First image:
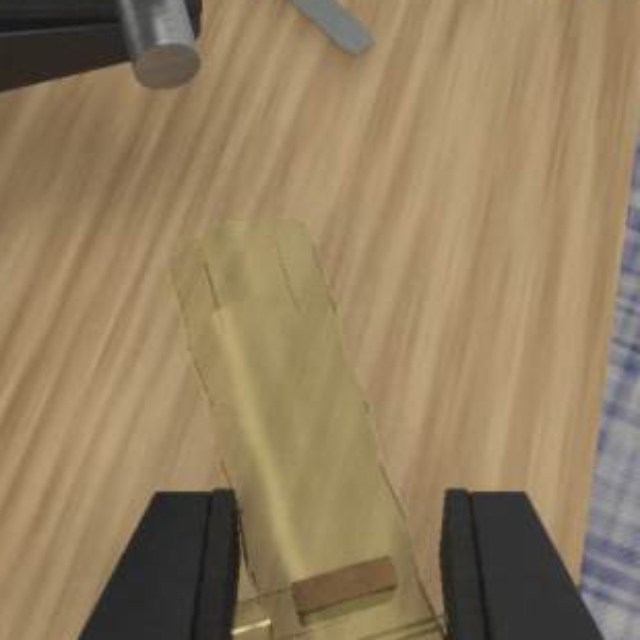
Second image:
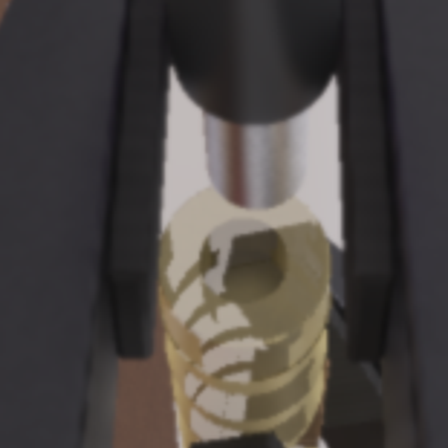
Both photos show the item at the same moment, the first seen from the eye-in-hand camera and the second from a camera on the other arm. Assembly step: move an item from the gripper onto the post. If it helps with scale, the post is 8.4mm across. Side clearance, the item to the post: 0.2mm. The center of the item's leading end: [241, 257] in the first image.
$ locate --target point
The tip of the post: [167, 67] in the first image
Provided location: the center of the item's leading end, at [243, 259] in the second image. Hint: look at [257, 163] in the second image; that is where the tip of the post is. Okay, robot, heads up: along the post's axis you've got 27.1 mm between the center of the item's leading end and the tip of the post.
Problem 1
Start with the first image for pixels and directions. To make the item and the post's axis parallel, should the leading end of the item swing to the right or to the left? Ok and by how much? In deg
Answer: Right, 1 degree
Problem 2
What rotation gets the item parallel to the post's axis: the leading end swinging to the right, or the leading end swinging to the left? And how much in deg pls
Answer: Right, 1 degree
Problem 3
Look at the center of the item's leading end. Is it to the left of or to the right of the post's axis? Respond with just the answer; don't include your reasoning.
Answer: Right
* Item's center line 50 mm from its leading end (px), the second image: [249, 412]
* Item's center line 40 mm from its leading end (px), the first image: [338, 583]
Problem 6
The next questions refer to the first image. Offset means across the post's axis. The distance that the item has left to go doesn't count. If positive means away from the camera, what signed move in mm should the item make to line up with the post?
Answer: -2.1 mm
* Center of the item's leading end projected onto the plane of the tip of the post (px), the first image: [191, 73]
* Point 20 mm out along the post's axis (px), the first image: [202, 202]
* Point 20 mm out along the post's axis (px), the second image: [259, 260]
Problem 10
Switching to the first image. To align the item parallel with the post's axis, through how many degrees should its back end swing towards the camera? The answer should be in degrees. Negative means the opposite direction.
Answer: 0
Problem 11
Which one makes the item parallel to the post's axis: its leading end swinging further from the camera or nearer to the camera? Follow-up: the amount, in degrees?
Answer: 0 degrees
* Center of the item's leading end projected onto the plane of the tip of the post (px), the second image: [238, 130]
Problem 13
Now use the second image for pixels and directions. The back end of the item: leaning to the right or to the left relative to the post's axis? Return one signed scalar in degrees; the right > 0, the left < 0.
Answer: 0
